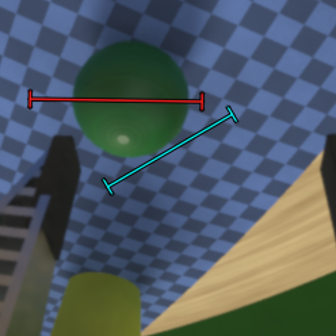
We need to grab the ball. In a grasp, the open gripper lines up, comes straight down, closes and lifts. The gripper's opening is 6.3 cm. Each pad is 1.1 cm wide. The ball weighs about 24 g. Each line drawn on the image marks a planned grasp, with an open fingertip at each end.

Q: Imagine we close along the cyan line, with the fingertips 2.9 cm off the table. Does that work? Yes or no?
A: No
